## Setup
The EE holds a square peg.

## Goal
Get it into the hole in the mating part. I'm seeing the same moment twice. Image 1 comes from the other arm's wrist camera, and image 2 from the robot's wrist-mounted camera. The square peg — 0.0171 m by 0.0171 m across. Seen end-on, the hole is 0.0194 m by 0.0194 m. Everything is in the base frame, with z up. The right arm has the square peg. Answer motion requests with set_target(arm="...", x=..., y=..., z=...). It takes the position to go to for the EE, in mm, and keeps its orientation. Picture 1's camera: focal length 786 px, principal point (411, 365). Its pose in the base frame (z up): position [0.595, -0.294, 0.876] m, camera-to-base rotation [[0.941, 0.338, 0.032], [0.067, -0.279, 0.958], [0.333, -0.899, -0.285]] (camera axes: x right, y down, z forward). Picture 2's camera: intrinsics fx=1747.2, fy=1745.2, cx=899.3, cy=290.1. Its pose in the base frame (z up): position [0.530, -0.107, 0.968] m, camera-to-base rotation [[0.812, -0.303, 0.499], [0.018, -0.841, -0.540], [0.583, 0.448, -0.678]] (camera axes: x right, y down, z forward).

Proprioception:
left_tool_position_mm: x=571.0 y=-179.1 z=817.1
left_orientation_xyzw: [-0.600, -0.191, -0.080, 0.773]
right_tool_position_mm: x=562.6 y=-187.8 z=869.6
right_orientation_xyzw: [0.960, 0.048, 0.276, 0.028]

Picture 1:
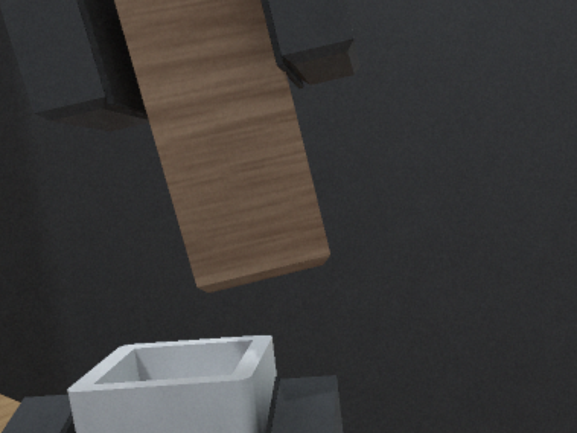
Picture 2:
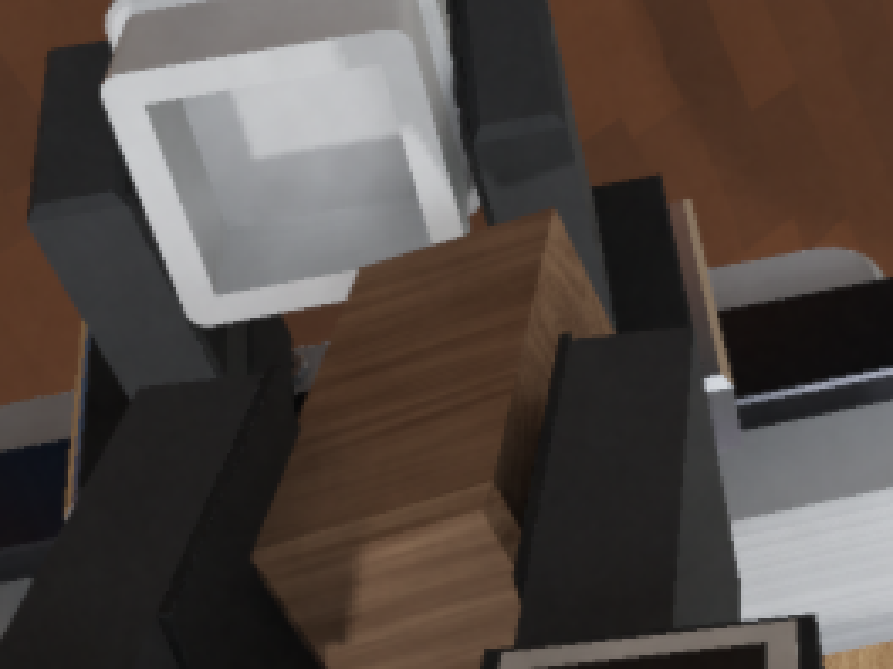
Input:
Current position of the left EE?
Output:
x=571.0 y=-179.1 z=817.1

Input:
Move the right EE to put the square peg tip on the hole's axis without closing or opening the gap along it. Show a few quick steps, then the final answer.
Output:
Now at x=562.6 y=-187.8 z=869.6
Move by x=-15.0 y=6.9 z=-6.3
x: 562.6 - 15.0 = 547.6
y: -187.8 + 6.9 = -180.9
z: 869.6 - 6.3 = 863.3
=> set_target(arm="right", x=547.6, y=-180.9, z=863.3)
